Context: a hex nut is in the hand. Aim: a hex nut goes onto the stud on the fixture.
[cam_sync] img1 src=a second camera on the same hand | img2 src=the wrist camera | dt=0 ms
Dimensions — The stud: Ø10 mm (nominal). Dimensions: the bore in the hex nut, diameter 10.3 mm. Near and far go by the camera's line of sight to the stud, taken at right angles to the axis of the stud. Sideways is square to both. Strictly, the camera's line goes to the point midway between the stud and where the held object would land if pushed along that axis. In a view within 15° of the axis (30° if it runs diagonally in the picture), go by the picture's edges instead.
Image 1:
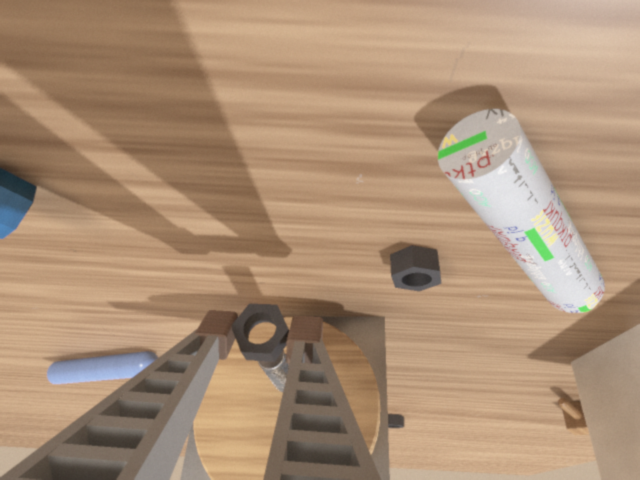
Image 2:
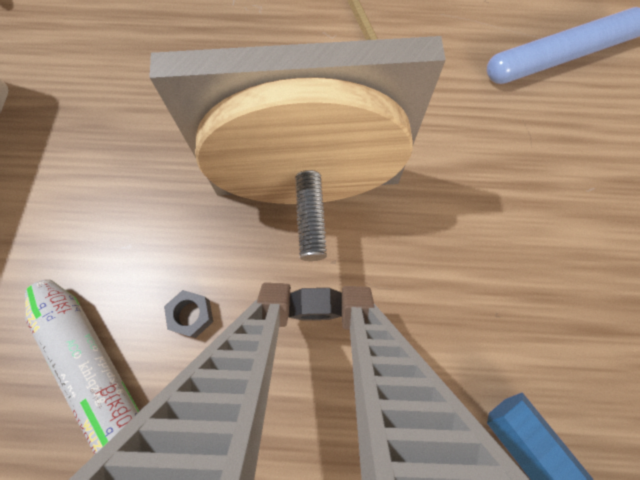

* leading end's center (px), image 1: (264, 337)
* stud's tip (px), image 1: (270, 355)
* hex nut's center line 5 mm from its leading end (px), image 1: (261, 331)
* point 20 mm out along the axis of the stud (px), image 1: (257, 334)
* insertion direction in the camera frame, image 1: [0.10, 0.55, 0.83]
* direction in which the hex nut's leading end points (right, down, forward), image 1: [0.06, 0.54, 0.84]
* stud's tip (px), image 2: (313, 257)
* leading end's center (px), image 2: (315, 292)
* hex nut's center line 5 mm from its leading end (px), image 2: (315, 306)
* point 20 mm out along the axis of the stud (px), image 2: (317, 315)
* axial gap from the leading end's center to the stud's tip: 11.7 mm
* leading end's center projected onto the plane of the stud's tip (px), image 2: (313, 259)
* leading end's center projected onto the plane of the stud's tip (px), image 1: (271, 349)

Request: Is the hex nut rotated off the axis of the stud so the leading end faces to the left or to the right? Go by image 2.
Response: right

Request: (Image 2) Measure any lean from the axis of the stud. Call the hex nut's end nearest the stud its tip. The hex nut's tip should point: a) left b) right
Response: a

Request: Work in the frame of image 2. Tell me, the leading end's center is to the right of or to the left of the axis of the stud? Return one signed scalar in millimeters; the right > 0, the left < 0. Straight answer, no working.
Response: -0.1

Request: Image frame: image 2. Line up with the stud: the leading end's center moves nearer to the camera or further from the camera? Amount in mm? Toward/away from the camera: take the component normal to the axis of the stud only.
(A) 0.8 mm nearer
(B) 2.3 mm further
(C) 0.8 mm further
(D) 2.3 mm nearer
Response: D

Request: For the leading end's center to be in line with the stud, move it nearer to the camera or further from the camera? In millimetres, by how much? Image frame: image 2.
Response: nearer, 2.3 mm

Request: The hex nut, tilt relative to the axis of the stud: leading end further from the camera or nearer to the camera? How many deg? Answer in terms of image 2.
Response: 0°

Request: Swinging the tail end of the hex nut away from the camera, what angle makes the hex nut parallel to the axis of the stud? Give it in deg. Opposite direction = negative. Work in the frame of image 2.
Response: 0
